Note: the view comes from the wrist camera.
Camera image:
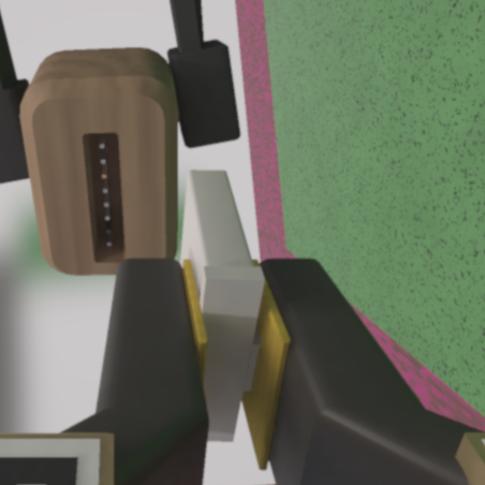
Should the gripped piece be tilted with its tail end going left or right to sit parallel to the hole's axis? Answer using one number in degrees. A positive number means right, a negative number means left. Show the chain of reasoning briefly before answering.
Leading end at (199, 243)
20 mm back along its center line: (217, 350)
If it were straight, that would be at (216, 346)
The difference has a component of 1.6 px right
At about 8.35 px/mm, that's 1.6 / 8.35 = 0.2 mm
Its tail end leans asin(0.2 / 20) = 1° that way, so its leading end points left
Answer: -1

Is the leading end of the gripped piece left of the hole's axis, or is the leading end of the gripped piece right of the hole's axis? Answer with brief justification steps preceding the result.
Leading end at (199, 243), hole at (105, 202)
Gap along the axis ≈ 13.9 mm
Pushed straight in, it lands at (191, 195)
Its miss has a component of 86.4 px right
Scale that way ≈ 5.66 px/mm
Offset = 86.4 / 5.66 = 15.3 mm
Answer: right

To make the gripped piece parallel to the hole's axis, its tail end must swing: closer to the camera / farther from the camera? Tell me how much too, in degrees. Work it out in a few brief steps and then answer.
Leading end at (199, 243)
20 mm back along its center line: (217, 350)
If it were straight, that would be at (216, 346)
The difference has a component of 3.8 px farther from the camera
At about 5.8 px/mm, that's 3.8 / 5.8 = 0.7 mm
Its tail end leans asin(0.7 / 20) = 2° that way, so its leading end points closer to the camera
Answer: closer, 2°

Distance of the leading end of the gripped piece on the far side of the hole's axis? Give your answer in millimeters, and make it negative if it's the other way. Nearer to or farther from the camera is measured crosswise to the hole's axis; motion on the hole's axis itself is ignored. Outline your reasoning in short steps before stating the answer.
Leading end at (199, 243), hole at (105, 202)
Gap along the axis ≈ 13.9 mm
Pushed straight in, it lands at (191, 195)
Its miss has a component of 5.0 px closer to the camera
Scale that way ≈ 4.75 px/mm
Offset = 5.0 / 4.75 = 1.1 mm
Answer: -1.1

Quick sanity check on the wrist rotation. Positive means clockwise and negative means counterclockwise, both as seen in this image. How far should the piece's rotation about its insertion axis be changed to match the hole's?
-3°

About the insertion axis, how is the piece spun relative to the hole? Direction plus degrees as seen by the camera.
CW 3°

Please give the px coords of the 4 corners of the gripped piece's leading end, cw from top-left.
(187, 168), (227, 168), (209, 307), (176, 306)

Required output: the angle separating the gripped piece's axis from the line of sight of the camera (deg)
40°
